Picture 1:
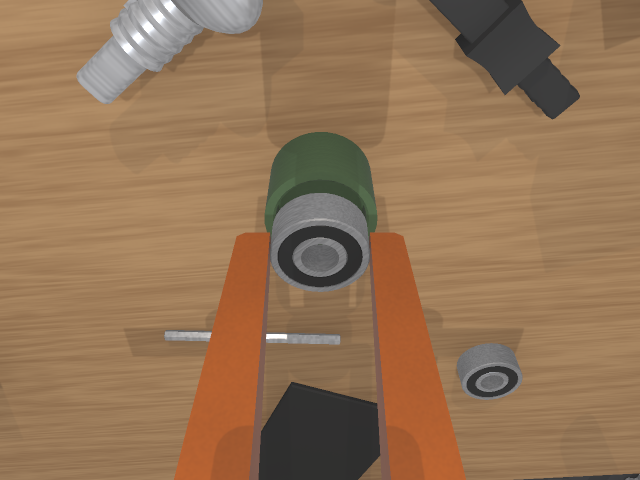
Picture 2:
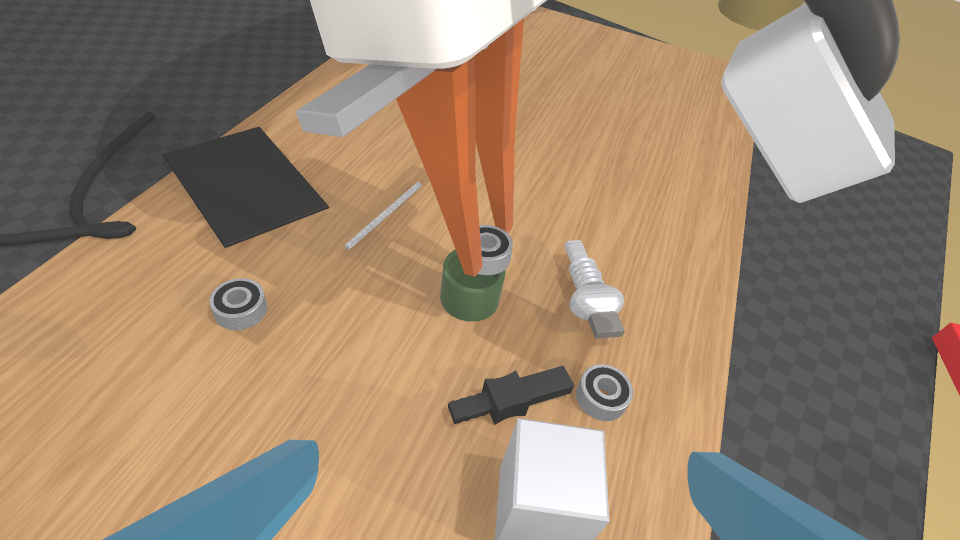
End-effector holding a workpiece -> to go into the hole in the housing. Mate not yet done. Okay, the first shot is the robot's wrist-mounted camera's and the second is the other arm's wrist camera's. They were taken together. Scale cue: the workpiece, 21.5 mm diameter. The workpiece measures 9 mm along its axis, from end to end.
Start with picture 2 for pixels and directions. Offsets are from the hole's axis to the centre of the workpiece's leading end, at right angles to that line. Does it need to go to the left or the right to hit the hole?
left
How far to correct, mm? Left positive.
3.9 mm
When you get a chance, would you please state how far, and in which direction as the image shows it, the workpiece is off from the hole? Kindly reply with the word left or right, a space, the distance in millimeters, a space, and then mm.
right 3.9 mm
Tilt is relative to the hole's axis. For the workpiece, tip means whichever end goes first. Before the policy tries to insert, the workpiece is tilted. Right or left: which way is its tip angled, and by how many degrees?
Right, 3 degrees
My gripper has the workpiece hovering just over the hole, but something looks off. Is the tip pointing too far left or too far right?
Too far right.
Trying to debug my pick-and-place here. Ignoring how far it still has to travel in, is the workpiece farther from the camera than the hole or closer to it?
Closer
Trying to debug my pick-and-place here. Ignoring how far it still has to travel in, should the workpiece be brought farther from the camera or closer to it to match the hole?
Farther
